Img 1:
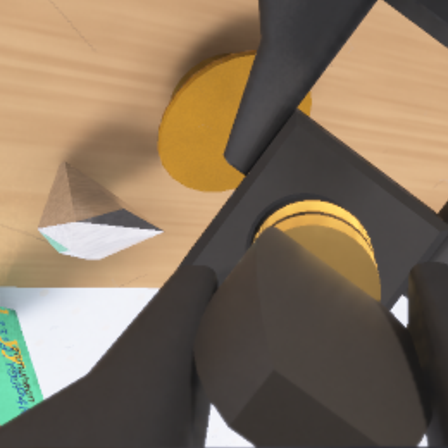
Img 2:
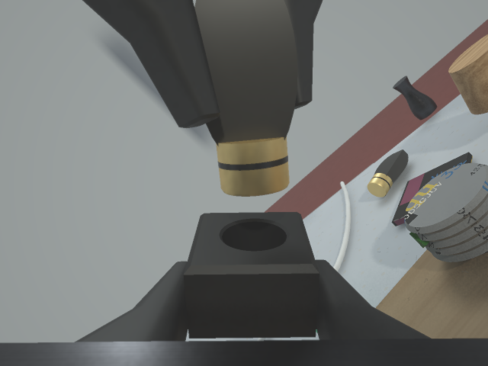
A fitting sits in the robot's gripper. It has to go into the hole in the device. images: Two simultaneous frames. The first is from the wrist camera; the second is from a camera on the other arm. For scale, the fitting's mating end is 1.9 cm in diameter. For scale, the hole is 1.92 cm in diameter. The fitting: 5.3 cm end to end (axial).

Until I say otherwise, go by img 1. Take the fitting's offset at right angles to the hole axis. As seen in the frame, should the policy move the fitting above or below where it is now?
Below
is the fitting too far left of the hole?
no
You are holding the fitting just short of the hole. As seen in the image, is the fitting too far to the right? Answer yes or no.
Yes
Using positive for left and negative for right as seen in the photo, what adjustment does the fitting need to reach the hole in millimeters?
+1.1 mm
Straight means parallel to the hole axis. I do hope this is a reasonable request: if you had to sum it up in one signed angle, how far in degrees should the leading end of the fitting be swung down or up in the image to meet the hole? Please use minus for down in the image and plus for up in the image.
-7°
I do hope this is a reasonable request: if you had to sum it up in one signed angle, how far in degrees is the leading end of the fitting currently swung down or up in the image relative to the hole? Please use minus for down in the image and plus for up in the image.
+7°
